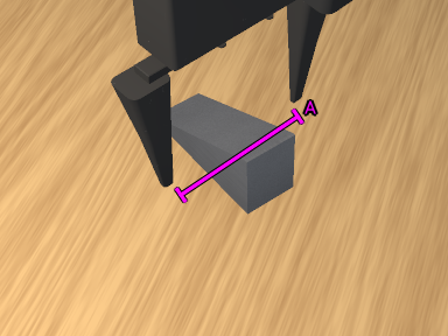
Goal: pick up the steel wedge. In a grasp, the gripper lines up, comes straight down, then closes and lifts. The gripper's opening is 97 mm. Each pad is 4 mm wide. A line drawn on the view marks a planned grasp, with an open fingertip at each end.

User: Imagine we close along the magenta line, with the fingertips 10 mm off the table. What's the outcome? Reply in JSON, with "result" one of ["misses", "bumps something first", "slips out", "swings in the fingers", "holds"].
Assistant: {"result": "holds"}
